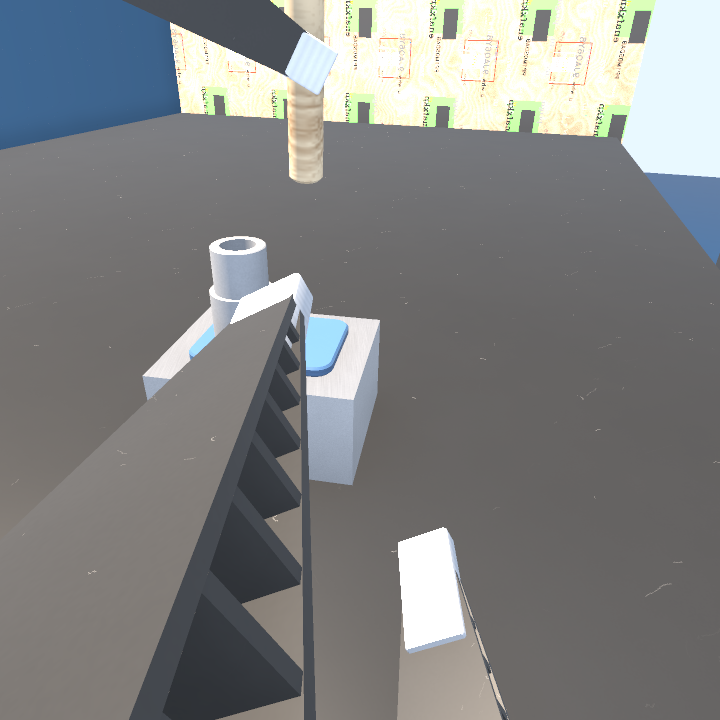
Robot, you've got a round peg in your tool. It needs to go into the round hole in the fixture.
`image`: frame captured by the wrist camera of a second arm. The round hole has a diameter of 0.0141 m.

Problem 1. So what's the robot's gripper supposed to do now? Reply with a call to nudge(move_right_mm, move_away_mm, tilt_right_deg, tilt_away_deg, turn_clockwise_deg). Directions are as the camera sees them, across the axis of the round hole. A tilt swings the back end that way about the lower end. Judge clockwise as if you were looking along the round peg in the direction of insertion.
nudge(-28.4, -22.2, 0, 10, 0)
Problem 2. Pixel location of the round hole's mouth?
(237, 244)
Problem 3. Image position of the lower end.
(306, 178)
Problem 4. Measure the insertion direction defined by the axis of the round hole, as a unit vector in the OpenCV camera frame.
[-0.02, 0.87, 0.50]
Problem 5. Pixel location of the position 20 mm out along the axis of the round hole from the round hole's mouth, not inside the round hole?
(232, 192)
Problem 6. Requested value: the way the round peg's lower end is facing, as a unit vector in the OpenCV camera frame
[-0.05, 0.77, 0.63]
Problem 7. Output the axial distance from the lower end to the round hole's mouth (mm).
19.7 mm
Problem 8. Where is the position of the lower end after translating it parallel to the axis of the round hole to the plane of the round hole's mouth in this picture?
(307, 225)
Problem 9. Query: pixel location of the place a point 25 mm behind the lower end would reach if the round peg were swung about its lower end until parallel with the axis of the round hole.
(304, 112)
